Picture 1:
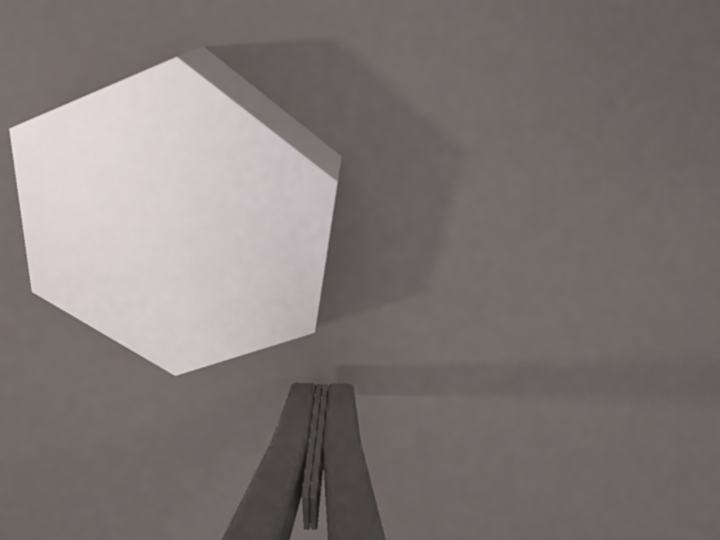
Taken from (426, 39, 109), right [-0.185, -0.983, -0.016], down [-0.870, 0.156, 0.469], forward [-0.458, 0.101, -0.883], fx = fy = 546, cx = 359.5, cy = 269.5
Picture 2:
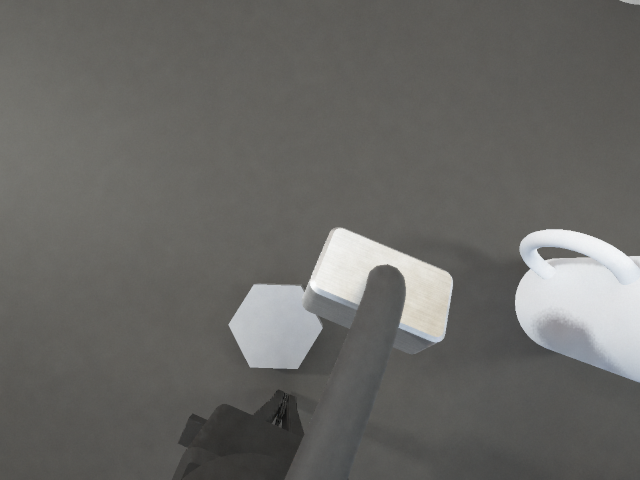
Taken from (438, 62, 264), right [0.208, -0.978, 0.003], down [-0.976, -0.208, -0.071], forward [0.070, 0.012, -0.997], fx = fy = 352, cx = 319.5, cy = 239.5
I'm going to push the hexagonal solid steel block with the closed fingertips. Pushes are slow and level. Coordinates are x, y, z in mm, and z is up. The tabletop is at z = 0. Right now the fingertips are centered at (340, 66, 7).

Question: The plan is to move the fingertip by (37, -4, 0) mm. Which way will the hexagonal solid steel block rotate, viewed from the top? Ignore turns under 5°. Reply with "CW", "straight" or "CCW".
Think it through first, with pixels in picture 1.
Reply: The push goes from (322, 398) to (303, 263).
In picture 1, it goes mostly up.
The center of mass is at (188, 223).
The push's line passes right of the center of mass.
Pushing up, right of the center of mass, turns it counterclockwise.
Answer: CCW
